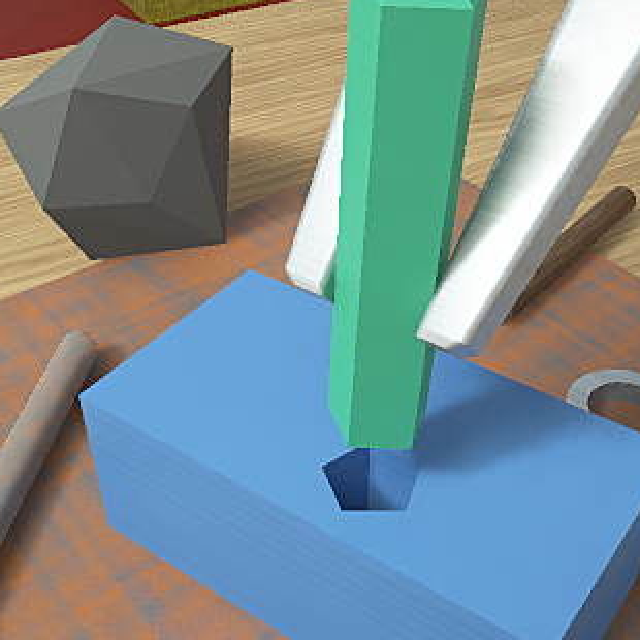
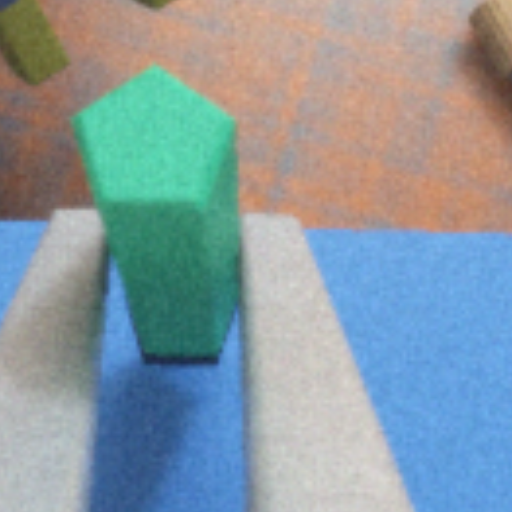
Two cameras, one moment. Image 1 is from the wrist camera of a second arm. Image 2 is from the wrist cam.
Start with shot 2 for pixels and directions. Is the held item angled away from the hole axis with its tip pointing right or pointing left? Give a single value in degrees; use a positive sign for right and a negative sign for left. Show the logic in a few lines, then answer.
Tip at (183, 307)
50 mm back along its center line: (163, 205)
If it were straight, that would be at (189, 206)
The difference has a component of 25.3 px left
At about 9.14 px/mm, that's 25.3 / 9.14 = 2.8 mm
Its tail end leans asin(2.8 / 50) = 3° that way, so its tip points right
Final answer: +3
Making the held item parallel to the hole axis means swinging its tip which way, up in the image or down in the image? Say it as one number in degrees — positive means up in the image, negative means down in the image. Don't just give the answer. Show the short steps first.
Tip at (183, 307)
50 mm back along its center line: (163, 205)
If it were straight, that would be at (189, 206)
The difference has a component of 1.3 px up in the image
At about 8.71 px/mm, that's 1.3 / 8.71 = 0.1 mm
Its tail end leans asin(0.1 / 50) = 0° that way
Final answer: 0
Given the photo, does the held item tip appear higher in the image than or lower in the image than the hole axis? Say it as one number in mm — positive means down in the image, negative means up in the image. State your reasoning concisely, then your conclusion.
Tip at (183, 307), hole at (181, 316)
Gap along the axis ≈ 12.2 mm
Pushed straight in, it lands at (182, 325)
Its miss has a component of 8.4 px down in the image
Scale that way ≈ 6.66 px/mm
Offset = 8.4 / 6.66 = 1.3 mm
Final answer: +1.3
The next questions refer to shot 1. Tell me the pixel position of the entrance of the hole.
(372, 478)
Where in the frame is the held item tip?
(377, 421)
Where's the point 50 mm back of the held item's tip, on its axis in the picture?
(406, 147)
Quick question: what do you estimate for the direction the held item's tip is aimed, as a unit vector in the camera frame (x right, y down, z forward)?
[-0.04, 0.74, 0.67]
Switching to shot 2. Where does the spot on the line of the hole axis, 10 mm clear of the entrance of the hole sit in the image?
(182, 301)
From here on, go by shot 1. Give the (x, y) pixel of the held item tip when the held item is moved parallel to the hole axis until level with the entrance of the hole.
(375, 473)
